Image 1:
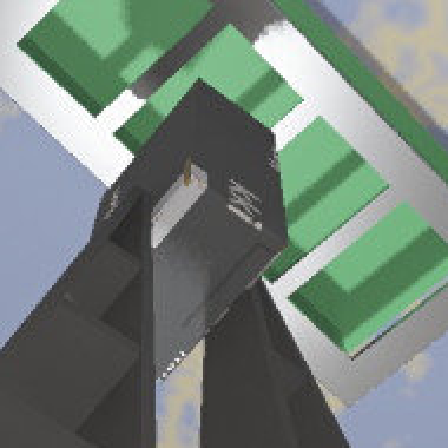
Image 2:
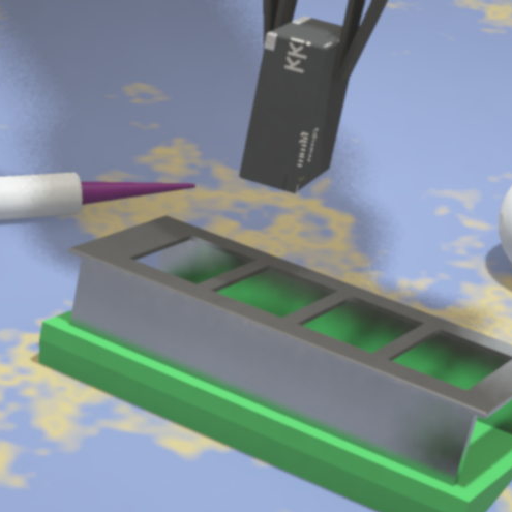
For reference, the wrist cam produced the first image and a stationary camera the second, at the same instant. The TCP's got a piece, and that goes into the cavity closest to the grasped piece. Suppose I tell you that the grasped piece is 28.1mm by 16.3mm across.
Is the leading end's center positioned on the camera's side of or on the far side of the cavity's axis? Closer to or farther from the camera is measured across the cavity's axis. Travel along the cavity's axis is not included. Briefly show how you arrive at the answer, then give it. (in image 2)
Image 2: leading end at (284, 174), cavity at (275, 290)
Image 1: leading end at (187, 163), cavity at (207, 117)
Let g be the gap along the axis, d the offset away from image 2's camera, and s the offset to the right in image 2
s ≈ -4.7 mm
In image 2 it looks 31.1 mm out along the axis: 0.94 g + 0.33 d = 31.1
In image 1 it looks 8.0 mm out along the axis: 0.34 g - 0.87 d + 0.36 s = 8.0
Solving: g = 32.5 mm, d = 1.6 mm
Answer: Far side

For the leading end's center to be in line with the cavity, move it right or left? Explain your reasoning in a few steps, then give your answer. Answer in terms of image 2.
Leading end at (284, 174), cavity at (275, 290)
Gap along the axis ≈ 32.4 mm
Pushed straight in, it lands at (259, 284)
Its miss has a component of 16.8 px left
Scale that way ≈ 3.61 px/mm
Offset = 16.8 / 3.61 = 4.7 mm
Answer: Right

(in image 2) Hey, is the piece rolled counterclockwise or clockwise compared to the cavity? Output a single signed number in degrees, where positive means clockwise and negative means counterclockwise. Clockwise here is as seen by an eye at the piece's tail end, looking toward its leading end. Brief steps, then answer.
Across its leading end, its midline runs from (258, 166) to (310, 181)
Matched to the cavity, that would run from (260, 165) to (309, 182)
So it's rolled about 9° counterclockwise
Answer: -9

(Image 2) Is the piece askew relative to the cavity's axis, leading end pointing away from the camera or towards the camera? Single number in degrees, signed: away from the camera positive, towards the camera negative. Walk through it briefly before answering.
Leading end at (284, 174)
30 mm back along its center line: (307, 66)
If it were straight, that would be at (309, 66)
The difference has a component of 0.8 px towards the camera
At about 0.82 px/mm, that's 0.8 / 0.82 = 1.0 mm
Its tail end leans asin(1.0 / 30) = 2° that way, so its leading end points away from the camera
Answer: 2

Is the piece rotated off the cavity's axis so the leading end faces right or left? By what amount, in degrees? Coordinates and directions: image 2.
Right, 1 deg

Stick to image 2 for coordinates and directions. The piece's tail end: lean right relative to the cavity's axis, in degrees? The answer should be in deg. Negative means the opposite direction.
-1
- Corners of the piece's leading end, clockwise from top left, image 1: (199, 80), (270, 131), (175, 242), (106, 194)
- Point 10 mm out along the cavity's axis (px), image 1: (207, 134)
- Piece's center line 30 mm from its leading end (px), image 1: (178, 249)
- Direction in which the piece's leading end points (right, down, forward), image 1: [0.04, -0.34, 0.94]
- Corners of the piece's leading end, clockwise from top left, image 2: (241, 178), (275, 155), (326, 170), (294, 193)
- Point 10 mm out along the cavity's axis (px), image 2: (283, 256)
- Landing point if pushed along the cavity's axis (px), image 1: (189, 101)
